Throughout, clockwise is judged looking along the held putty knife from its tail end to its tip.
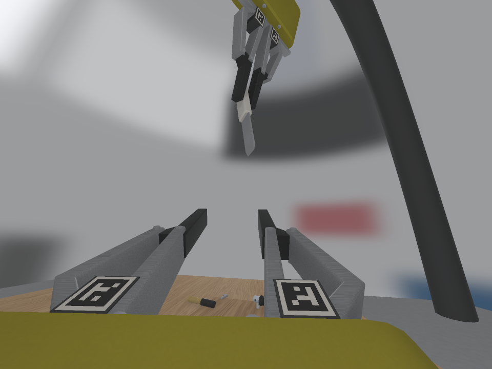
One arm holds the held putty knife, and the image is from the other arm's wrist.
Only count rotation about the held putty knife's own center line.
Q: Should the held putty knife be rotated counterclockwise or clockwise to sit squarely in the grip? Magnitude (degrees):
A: counterclockwise, 16.3 deg
